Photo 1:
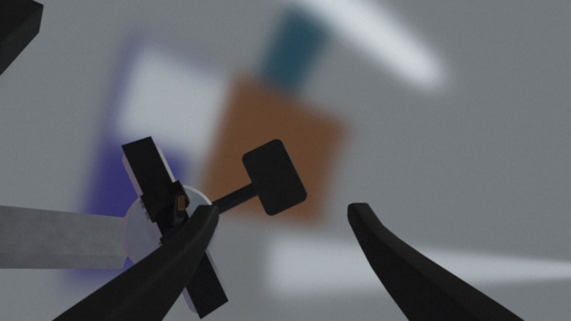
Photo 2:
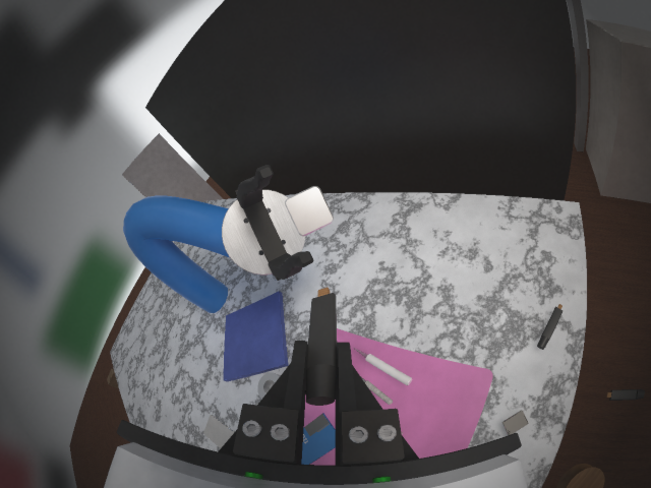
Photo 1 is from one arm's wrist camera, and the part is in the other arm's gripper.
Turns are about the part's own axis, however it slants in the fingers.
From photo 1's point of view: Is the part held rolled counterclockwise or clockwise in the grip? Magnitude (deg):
clockwise, 24 deg
